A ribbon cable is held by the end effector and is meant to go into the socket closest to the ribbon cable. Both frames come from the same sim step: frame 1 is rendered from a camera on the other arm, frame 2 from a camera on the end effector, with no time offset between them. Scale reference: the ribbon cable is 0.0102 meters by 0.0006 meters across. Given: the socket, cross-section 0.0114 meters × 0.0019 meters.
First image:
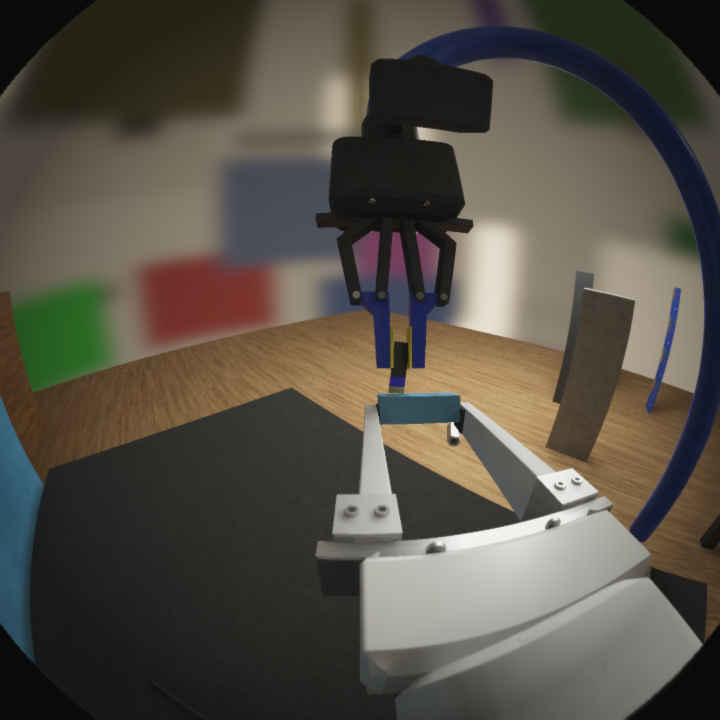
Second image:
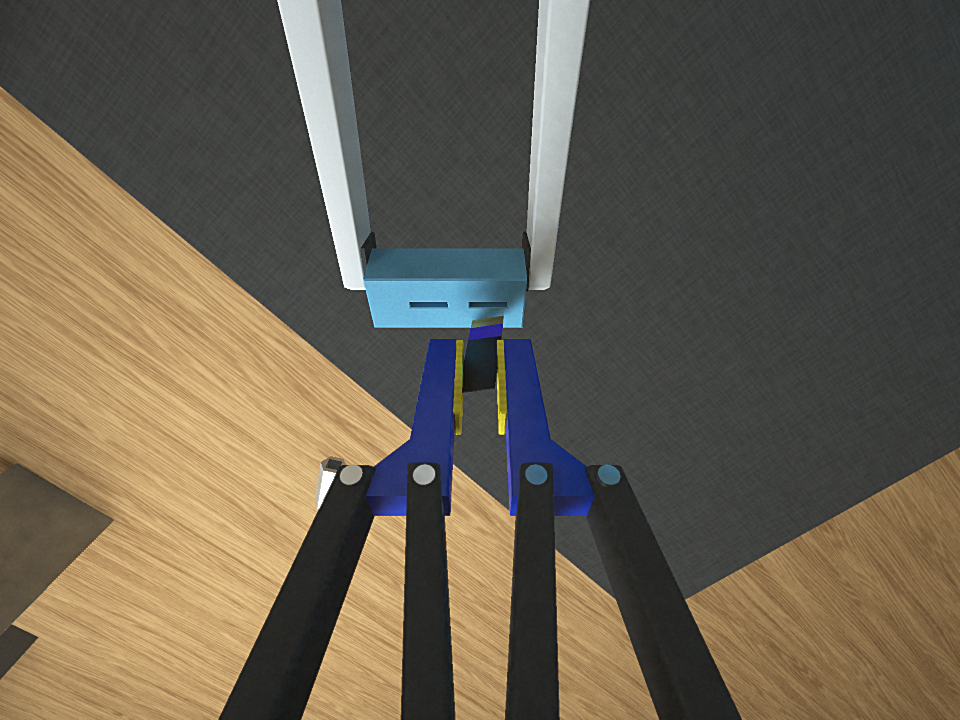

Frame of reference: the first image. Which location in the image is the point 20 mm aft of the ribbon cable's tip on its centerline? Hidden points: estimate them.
(400, 360)
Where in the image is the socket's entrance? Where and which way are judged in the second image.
(488, 305)
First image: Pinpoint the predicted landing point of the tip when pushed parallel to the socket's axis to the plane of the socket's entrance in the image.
(396, 394)
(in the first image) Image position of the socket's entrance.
(397, 394)
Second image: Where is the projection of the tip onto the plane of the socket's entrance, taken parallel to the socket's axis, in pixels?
(487, 317)
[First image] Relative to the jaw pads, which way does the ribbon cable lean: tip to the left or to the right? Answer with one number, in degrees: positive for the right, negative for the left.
-6.3
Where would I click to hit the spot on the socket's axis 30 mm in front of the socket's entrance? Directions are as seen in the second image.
(489, 380)
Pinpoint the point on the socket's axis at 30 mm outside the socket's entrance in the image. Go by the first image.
(397, 344)
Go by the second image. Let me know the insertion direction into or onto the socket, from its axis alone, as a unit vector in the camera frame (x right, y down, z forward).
[0.00, -0.72, 0.69]
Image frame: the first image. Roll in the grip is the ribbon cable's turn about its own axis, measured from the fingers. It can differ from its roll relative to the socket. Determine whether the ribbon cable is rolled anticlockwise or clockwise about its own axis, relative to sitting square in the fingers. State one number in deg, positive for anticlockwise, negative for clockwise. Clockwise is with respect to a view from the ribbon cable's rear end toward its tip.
15.5
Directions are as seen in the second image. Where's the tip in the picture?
(487, 318)
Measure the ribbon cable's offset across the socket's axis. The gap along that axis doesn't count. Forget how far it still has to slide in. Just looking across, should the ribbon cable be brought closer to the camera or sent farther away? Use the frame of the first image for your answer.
closer
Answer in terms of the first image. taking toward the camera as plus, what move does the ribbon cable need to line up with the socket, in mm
+5 mm
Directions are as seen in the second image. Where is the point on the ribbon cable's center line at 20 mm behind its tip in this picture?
(480, 361)
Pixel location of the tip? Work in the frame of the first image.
(396, 393)
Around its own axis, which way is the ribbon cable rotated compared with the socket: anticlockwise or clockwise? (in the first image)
anticlockwise
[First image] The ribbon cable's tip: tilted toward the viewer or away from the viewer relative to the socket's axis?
away
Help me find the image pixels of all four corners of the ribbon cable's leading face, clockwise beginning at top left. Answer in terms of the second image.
(472, 320), (503, 315), (504, 317), (472, 321)
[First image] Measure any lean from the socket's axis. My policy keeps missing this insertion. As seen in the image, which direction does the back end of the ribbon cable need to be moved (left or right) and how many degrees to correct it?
Left, 7.0 degrees
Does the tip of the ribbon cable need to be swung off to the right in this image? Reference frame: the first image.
Yes.
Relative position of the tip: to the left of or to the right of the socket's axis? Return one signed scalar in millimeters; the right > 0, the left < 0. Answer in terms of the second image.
0
